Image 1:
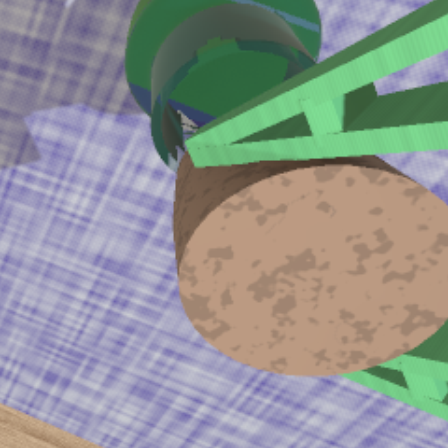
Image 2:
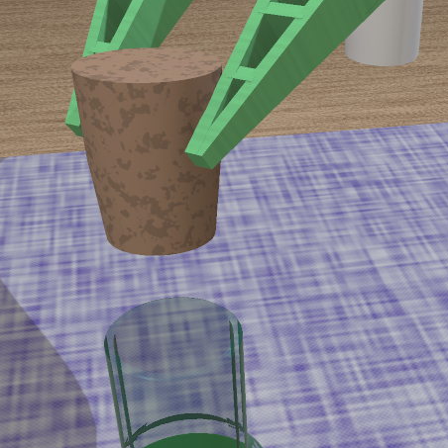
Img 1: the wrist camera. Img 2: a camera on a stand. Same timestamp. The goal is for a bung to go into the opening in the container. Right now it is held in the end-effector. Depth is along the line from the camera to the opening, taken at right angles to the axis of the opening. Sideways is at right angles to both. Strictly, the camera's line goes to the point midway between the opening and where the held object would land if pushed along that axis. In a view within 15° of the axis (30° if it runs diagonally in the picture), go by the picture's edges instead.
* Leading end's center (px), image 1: [251, 177]
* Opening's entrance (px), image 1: [236, 119]
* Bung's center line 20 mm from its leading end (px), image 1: [276, 219]
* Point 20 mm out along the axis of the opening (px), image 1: [246, 153]
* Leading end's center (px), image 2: [161, 232]
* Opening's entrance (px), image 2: [173, 335]
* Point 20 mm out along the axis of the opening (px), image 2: [167, 272]
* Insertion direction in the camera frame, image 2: [-0.02, 0.81, 0.58]
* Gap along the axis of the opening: 31.8 mm
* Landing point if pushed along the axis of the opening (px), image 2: [173, 336]
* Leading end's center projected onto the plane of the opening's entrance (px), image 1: [234, 120]
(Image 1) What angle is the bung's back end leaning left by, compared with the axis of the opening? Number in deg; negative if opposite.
-5
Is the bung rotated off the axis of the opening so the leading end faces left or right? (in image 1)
Left
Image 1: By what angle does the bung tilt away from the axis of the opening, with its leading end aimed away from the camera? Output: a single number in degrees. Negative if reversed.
+4
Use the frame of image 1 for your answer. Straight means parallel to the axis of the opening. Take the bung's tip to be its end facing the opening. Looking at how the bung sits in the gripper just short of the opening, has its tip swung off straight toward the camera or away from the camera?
Its tip has swung 4° away from the camera.
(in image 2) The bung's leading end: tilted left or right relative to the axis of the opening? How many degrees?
1 deg left
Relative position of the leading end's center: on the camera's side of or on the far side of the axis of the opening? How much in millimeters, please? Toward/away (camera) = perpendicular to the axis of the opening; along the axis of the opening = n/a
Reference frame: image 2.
0.3 mm to the camera's side
